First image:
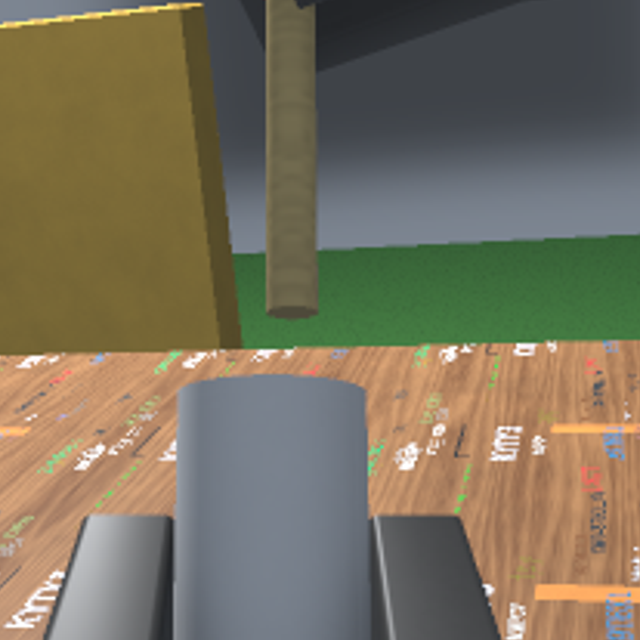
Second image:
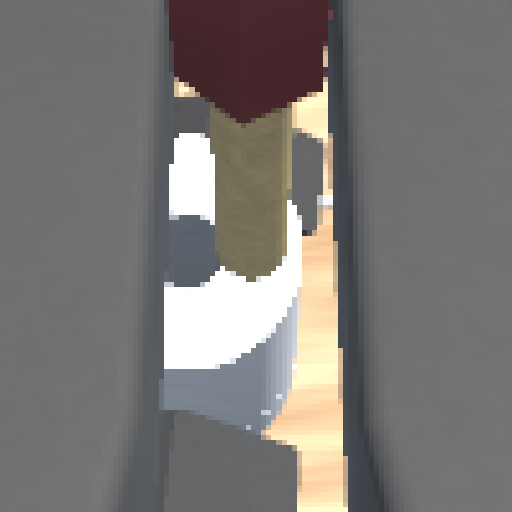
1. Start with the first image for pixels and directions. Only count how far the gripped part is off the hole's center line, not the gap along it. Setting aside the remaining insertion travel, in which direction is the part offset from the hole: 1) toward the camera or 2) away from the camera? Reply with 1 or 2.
2

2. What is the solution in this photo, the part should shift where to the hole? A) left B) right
A
